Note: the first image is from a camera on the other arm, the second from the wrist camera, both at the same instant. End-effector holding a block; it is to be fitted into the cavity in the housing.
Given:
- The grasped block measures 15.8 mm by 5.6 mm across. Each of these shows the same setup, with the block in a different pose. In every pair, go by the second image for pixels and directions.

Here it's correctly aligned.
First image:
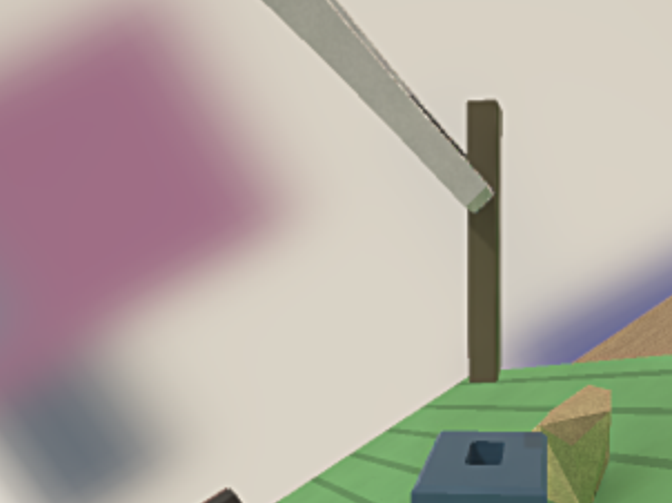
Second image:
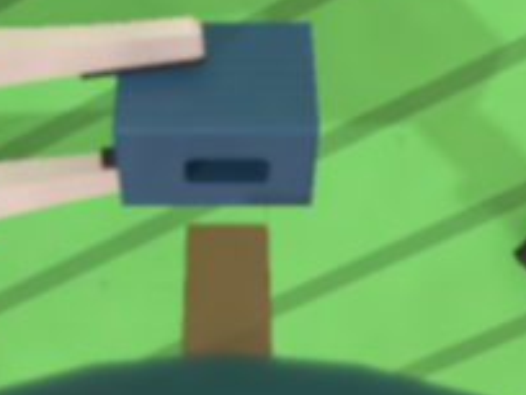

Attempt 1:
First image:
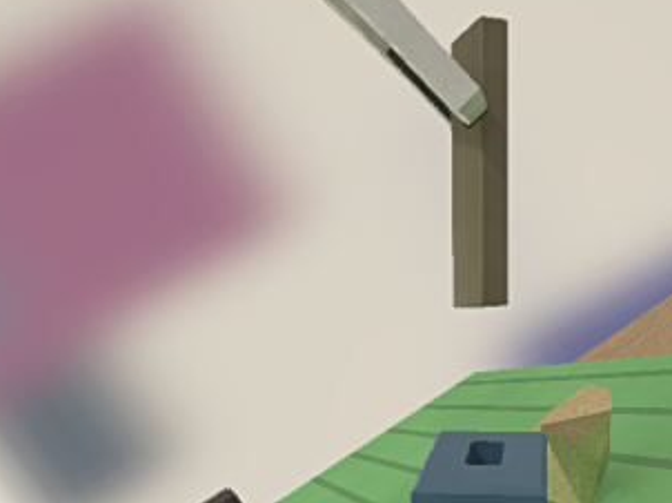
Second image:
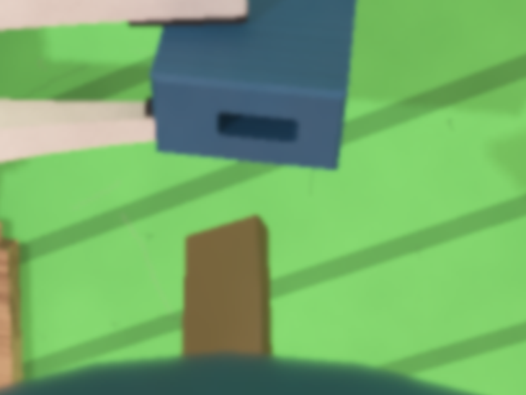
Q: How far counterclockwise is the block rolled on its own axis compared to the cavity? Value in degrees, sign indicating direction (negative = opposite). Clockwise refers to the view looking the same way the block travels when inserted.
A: 25.7
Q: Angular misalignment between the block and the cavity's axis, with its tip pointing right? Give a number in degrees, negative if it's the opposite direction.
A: -7.9
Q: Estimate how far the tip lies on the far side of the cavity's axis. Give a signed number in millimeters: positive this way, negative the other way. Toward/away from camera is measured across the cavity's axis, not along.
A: -0.7
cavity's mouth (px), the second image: (257, 127)

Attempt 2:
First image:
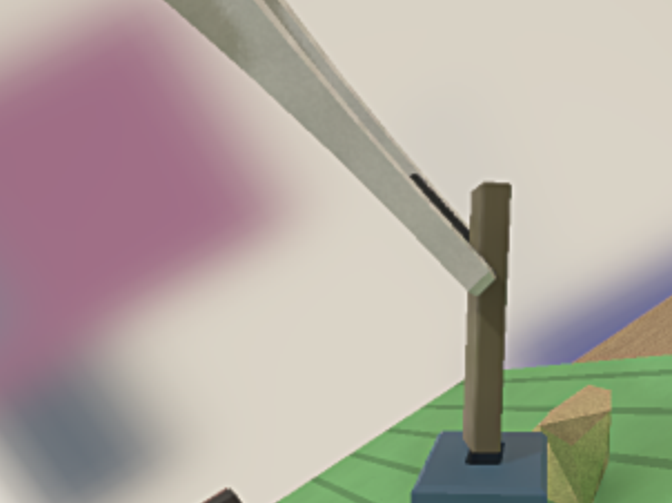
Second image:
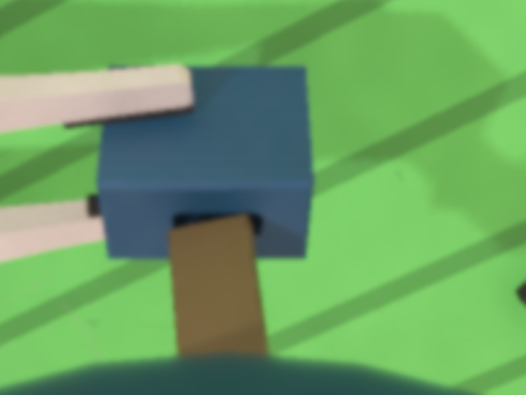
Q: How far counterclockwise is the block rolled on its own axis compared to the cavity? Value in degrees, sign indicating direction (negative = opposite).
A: 12.2
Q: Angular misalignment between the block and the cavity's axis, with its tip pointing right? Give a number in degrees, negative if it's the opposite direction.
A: -5.6
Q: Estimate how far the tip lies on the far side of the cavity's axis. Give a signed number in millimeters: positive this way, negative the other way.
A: -0.8
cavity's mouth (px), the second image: (217, 225)

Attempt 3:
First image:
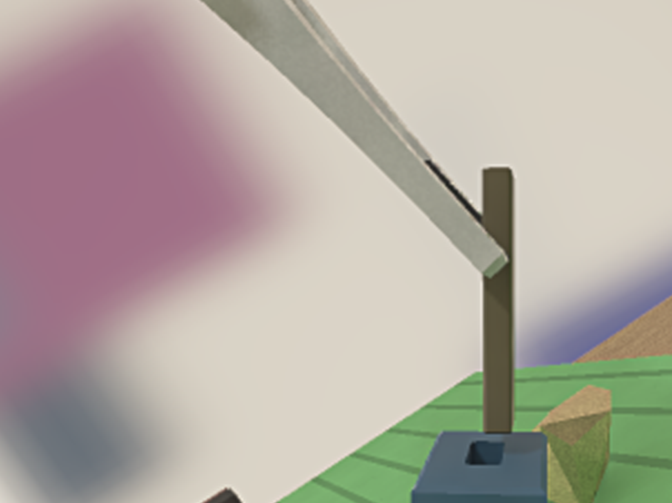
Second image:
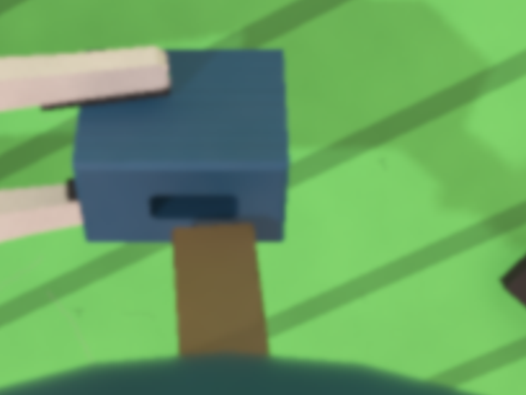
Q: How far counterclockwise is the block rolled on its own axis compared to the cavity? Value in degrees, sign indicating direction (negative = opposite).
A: 0.0
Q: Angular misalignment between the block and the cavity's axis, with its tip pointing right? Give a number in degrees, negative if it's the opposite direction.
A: -4.6
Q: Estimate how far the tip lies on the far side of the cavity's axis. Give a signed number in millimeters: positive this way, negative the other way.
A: 2.5
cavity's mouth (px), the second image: (194, 207)

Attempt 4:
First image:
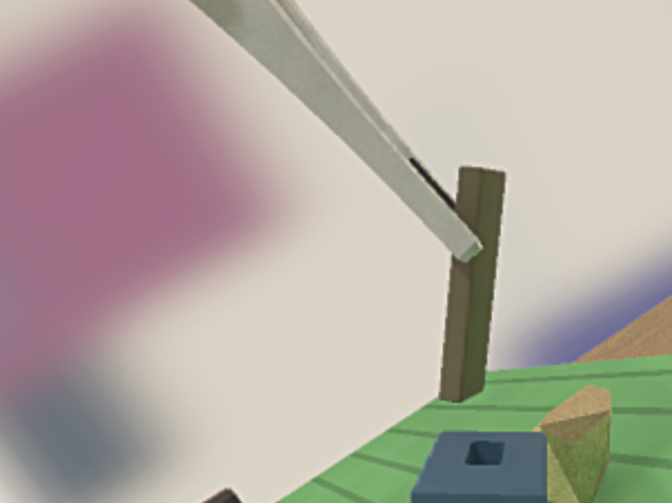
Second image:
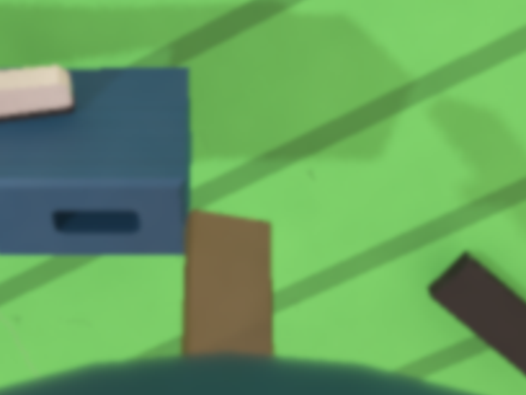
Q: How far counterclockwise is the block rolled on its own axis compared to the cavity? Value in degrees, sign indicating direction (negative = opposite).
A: -15.8
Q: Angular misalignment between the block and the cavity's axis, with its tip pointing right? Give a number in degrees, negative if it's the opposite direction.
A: -0.1
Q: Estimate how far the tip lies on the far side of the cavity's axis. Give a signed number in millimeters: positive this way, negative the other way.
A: -9.3
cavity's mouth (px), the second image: (96, 221)

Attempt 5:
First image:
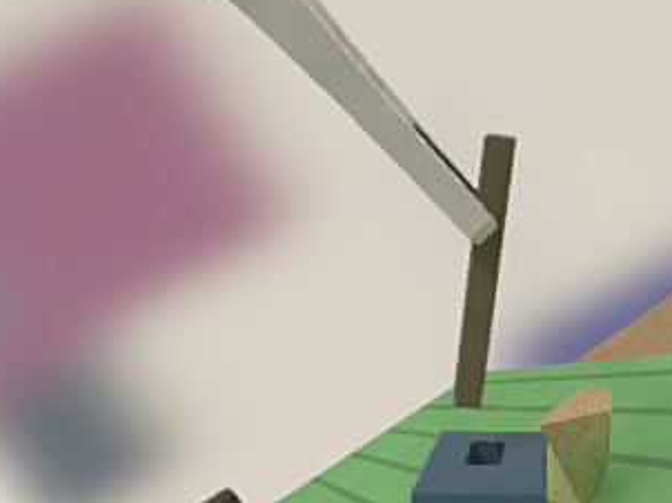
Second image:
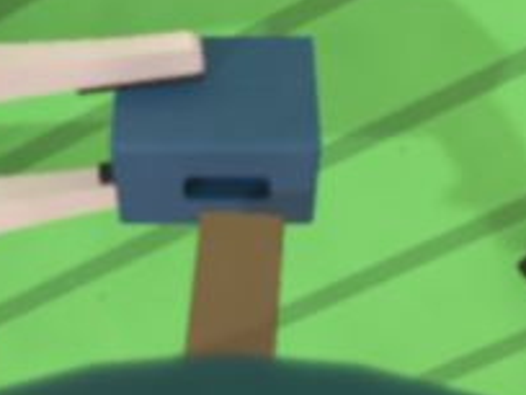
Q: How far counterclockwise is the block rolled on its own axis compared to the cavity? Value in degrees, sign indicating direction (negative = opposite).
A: 1.5
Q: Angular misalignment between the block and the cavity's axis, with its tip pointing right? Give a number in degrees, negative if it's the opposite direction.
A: 5.1
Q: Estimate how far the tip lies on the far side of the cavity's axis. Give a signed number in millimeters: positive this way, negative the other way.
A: -3.5
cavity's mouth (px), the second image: (227, 188)
